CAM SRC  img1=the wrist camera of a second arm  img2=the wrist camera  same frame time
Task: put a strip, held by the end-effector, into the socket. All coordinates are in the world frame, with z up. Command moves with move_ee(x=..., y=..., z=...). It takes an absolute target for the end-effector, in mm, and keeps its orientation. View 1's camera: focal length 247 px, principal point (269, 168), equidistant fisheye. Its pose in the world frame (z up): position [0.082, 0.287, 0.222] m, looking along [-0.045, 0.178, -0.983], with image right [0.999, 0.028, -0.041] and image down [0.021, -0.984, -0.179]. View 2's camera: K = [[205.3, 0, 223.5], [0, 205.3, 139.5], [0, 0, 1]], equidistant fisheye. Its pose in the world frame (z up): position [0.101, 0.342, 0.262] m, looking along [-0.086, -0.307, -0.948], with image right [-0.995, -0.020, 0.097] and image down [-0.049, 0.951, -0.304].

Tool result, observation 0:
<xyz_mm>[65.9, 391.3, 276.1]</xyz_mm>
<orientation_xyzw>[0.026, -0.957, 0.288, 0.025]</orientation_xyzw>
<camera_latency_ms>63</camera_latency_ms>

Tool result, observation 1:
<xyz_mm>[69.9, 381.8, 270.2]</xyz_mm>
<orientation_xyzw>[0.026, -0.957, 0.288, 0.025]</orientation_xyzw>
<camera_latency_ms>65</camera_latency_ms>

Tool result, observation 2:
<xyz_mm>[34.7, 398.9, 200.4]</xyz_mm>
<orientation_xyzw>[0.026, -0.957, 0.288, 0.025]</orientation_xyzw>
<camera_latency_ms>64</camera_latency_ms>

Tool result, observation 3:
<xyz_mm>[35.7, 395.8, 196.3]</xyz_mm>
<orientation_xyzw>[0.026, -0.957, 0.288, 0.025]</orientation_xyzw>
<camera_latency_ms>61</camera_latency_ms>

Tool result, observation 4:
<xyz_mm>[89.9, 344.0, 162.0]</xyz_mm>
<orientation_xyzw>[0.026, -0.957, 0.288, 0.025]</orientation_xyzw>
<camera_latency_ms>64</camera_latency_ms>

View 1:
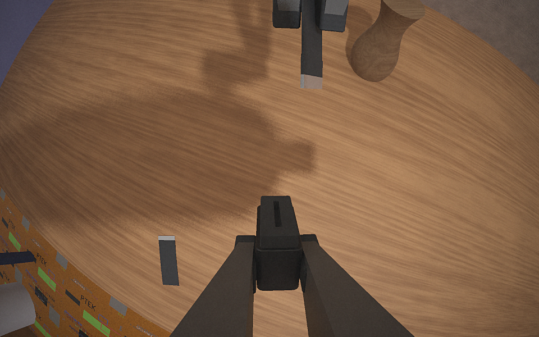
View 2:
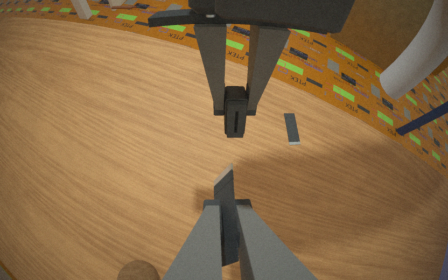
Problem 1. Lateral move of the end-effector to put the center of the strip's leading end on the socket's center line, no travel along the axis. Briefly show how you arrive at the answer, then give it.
Now at [89.9, 344.0, 162.0]
Move by [-10.5, -0.3, 0.5]
x: 89.9 - 10.5 = 79.4
y: 344.0 - 0.3 = 343.7
z: 162.0 + 0.5 = 162.5
So: move_ee(x=79.4, y=343.7, z=162.5)

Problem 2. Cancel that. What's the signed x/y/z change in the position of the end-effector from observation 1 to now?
[20.0, -37.8, -108.2]
